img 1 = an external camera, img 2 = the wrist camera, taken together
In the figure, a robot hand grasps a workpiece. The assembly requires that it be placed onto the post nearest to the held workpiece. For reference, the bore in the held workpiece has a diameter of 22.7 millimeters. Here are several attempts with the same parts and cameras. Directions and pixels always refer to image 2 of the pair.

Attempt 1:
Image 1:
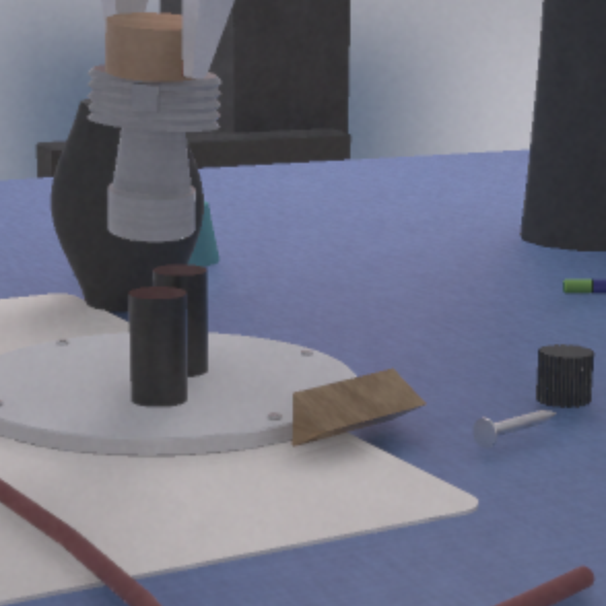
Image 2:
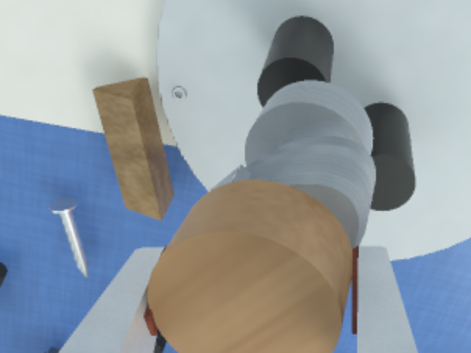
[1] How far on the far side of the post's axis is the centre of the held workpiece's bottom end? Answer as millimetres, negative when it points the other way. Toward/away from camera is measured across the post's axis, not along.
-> +2
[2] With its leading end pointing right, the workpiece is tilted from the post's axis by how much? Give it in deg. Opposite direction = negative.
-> +6.3
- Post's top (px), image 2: (292, 92)

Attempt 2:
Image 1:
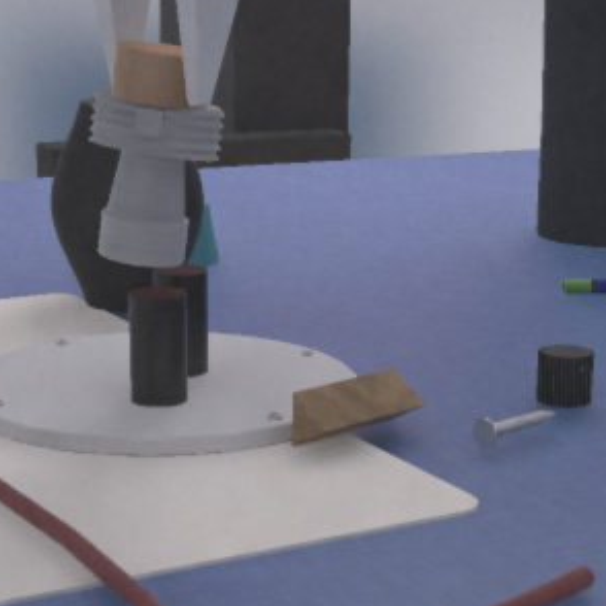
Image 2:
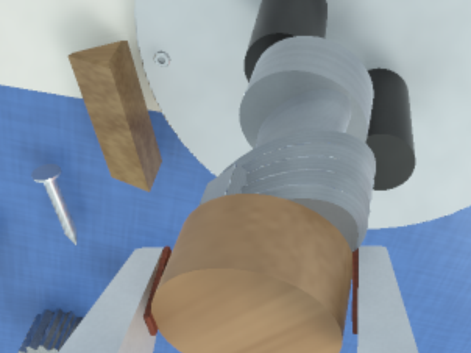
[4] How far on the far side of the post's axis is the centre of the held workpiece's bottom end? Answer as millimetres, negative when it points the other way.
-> -2
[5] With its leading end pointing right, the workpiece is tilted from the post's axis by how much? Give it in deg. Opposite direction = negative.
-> +4.9
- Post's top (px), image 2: (282, 69)
